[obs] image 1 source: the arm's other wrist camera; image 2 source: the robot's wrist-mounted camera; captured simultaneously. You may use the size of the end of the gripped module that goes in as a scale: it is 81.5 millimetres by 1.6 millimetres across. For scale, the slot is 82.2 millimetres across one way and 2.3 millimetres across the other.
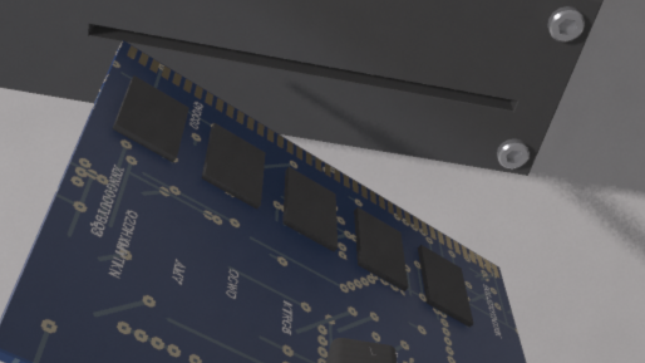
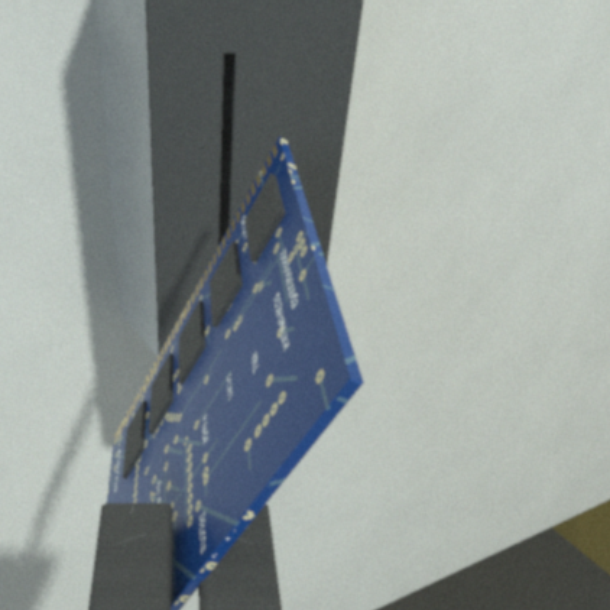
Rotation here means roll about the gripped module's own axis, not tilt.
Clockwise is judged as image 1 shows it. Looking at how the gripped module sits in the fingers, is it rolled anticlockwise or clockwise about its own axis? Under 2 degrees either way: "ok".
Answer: clockwise
